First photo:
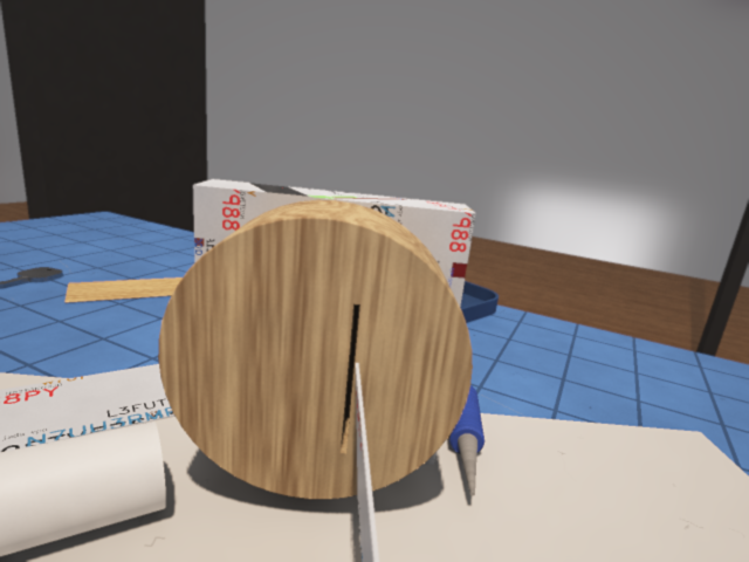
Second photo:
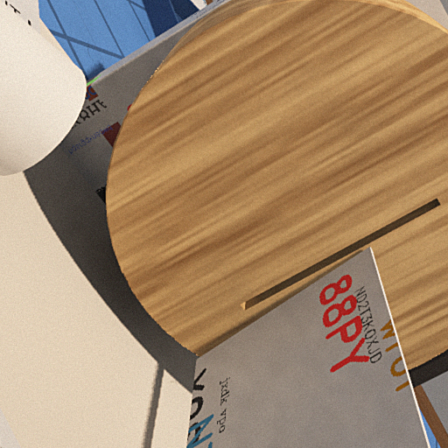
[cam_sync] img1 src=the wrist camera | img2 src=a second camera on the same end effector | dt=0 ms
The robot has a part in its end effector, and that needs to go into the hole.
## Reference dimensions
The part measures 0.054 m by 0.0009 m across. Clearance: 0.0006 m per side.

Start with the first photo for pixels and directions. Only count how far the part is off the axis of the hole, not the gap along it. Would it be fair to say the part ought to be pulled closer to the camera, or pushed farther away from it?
pulled
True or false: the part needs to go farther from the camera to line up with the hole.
False
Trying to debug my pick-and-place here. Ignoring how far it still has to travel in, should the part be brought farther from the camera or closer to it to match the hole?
Closer
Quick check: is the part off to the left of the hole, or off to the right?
It's off to the right.
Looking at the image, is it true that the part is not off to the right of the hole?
No
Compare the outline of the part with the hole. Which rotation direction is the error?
Counterclockwise
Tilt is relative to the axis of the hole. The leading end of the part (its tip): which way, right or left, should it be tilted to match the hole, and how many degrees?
Right, 5°
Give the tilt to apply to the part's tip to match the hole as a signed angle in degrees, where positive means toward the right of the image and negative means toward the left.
+5°
